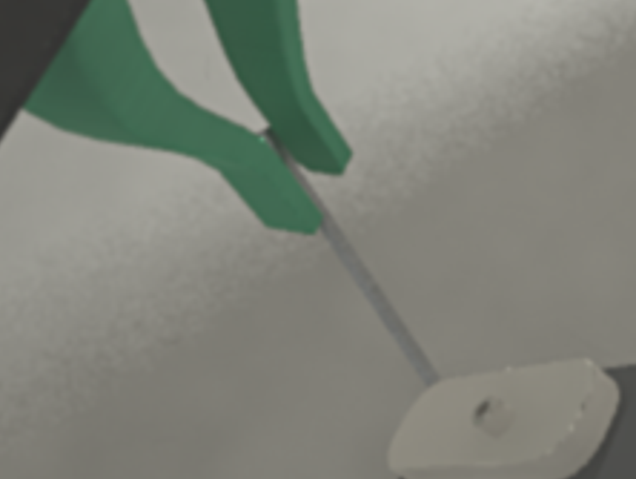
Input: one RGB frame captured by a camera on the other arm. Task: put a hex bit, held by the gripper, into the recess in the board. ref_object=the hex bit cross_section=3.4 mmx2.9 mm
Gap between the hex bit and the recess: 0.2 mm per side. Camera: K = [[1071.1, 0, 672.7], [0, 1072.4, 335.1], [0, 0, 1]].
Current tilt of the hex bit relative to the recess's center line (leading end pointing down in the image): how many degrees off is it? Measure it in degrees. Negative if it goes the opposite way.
+17

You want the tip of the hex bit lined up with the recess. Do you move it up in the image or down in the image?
Up

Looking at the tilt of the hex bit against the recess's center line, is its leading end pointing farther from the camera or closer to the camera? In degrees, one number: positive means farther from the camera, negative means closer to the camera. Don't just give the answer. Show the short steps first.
If it were straight, the hex bit would be seen about 66° from end-on
It's seen about 75° from end-on
Its back end leans 75 - 66 = 9° farther from the camera, so its leading end points closer to the camera
=> -9

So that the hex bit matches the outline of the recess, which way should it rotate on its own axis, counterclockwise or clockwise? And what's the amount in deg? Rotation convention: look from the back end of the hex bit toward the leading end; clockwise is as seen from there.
Can't tell exactly from this view: somewhere between 38 deg clockwise and 32 deg counterclockwise. I'd look again from closer, or from another side.

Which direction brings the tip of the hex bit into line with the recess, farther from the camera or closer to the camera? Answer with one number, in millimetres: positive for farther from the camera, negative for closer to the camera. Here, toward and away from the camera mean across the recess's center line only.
-3.9
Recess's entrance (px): [482, 408]
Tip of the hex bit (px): [433, 382]
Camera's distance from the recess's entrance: 19.8 cm
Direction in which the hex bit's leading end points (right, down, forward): [0.47, 0.82, 0.33]
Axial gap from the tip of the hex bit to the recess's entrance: 9.0 mm
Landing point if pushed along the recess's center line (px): [469, 409]
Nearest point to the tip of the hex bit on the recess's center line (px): [446, 380]
